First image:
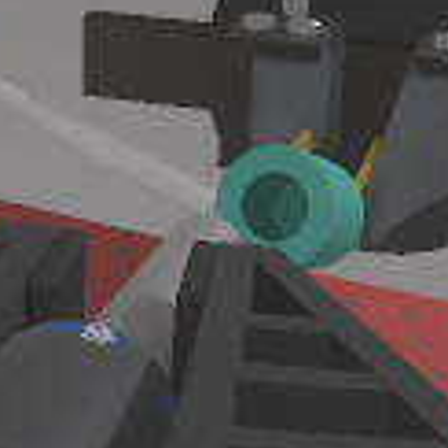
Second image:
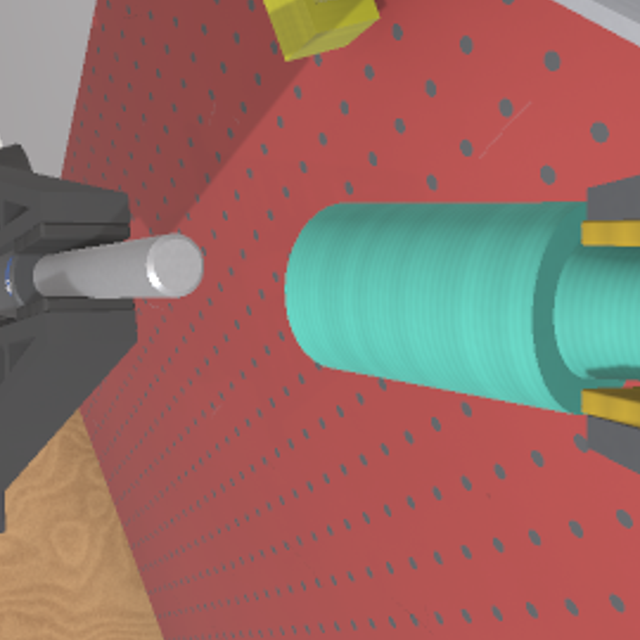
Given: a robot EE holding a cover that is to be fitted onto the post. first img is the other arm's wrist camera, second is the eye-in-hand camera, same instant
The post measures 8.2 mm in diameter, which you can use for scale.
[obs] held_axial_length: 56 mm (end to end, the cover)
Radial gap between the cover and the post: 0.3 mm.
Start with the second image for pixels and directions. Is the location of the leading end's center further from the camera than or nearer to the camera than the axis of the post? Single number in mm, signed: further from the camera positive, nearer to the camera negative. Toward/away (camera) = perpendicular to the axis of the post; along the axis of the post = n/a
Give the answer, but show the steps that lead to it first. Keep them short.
The second image: leading end at (341, 285), post at (177, 265)
The first image: leading end at (274, 206), post at (206, 249)
Let g be the gap along the axis, d the offset away from the second image's camera, and s the offset downward in the second image
s ≈ 3.3 mm
In the second image it looks 15.2 mm out along the axis: 0.43 g + 0.9 d - 0.03 s = 15.2
In the first image it looks 9.4 mm out along the axis: 0.3 g - 0.84 d + 0.46 s = 9.4
Solving: g = 31.6 mm, d = 1.9 mm
Answer: 1.9

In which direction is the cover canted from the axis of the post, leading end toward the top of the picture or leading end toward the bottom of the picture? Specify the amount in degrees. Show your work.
Leading end at (341, 285)
20 mm back along its center line: (547, 304)
If it were straight, that would be at (502, 280)
The difference has a component of 27.8 px toward the bottom of the picture
At about 13.26 px/mm, that's 27.8 / 13.26 = 2.1 mm
Its rear end leans asin(2.1 / 20) = 6° that way, so its leading end points toward the top of the picture
Answer: up, 6 deg

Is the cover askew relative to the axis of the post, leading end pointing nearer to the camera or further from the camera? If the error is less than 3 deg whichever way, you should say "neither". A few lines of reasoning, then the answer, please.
If it were straight, the cover would be seen about 35° from end-on
It's seen about 50° from end-on
Its rear end leans 50 - 35 = 15° further from the camera, so its leading end points nearer to the camera
Answer: nearer

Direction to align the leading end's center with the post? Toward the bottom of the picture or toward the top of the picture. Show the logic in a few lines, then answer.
Leading end at (341, 285), post at (177, 265)
Gap along the axis ≈ 31.6 mm
Pushed straight on, it lands at (193, 289)
Its miss has a component of 25.7 px toward the bottom of the picture
Scale that way ≈ 7.85 px/mm
Offset = 25.7 / 7.85 = 3.3 mm
Answer: up

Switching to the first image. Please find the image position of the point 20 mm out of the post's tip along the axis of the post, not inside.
(236, 208)

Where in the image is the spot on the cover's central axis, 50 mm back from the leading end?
(340, 219)

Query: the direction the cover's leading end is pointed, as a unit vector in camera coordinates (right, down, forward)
[-0.24, -0.14, -0.96]

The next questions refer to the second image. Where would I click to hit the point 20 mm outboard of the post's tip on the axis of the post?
(258, 257)

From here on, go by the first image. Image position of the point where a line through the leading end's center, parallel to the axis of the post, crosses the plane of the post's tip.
(234, 271)
